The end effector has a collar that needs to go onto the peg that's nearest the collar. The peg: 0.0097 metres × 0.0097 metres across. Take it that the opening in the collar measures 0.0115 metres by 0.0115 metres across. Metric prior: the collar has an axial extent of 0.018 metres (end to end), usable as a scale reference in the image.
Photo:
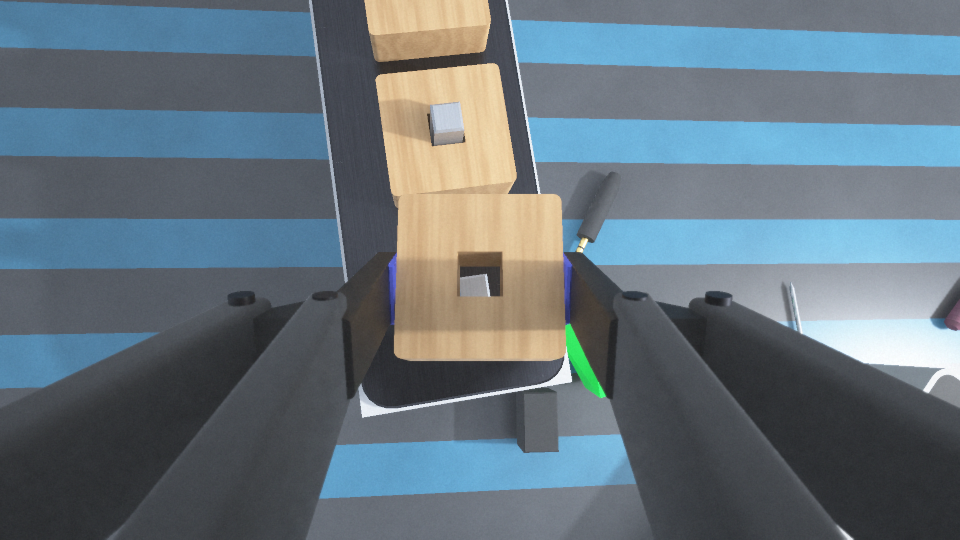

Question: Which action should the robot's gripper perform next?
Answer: Swing the collar's tail end 5.3° to the right and 4.7° toward the bottom of the picture, pivoting on its leading end. Twist it 9.0° anticlockwise, as seen from its tail end. Shift the collar 0.8 mm to the left. Then slide it straight on.
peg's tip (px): [473, 291]
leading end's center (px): [479, 286]
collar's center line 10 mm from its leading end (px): [479, 279]
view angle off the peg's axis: 6.5°
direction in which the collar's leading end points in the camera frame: [0.00, 0.20, 0.98]
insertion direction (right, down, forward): [-0.09, 0.12, 0.99]

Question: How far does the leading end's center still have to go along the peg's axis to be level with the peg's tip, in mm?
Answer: Hard to tell when looking along the axis: about 2 to 19 mm. A side view would settle it.
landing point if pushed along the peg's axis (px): [476, 289]
